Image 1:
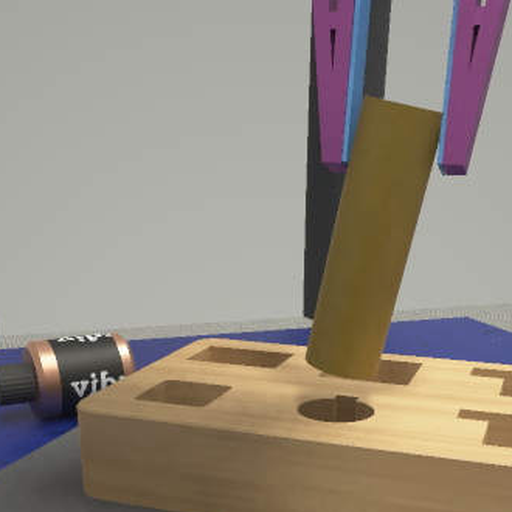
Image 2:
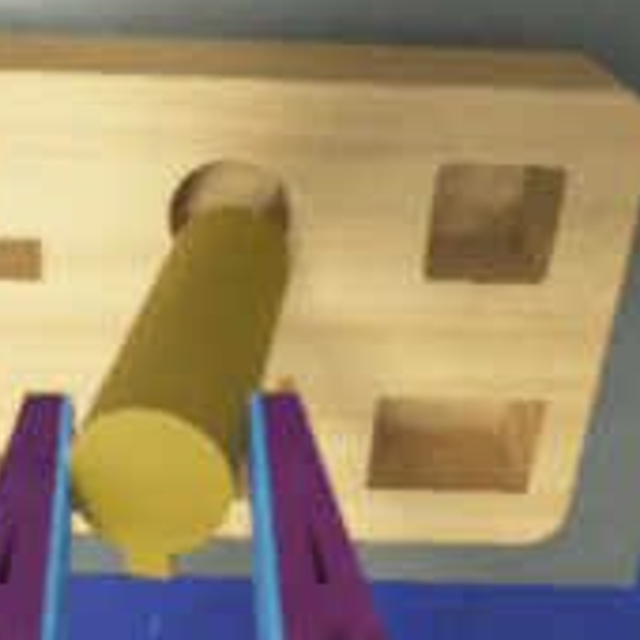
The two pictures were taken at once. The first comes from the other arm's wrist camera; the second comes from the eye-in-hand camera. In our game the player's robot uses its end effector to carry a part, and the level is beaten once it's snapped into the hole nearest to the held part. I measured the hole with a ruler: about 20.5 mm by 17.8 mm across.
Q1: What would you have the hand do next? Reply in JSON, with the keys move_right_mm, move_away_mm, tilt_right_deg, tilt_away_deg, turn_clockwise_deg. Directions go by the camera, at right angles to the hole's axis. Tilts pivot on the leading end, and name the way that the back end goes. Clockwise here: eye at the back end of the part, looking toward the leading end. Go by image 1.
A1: {"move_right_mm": -0.8, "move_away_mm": -2.7, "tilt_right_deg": -11, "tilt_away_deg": 3, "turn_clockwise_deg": 2}
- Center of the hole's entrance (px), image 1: x=335, y=410
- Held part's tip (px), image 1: x=340, y=365
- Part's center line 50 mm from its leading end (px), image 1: x=398, y=131
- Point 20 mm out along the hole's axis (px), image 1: x=339, y=323
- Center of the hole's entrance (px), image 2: x=229, y=217
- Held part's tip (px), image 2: x=230, y=263
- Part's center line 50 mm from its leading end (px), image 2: x=157, y=456
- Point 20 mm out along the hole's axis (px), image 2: x=237, y=275
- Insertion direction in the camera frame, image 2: [0.00, -0.47, 0.88]
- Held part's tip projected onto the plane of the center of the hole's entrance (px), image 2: x=227, y=235
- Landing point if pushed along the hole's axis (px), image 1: x=339, y=406

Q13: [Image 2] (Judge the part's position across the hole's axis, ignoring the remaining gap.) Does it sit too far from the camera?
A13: Yes.

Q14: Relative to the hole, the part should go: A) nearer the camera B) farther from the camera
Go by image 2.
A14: A
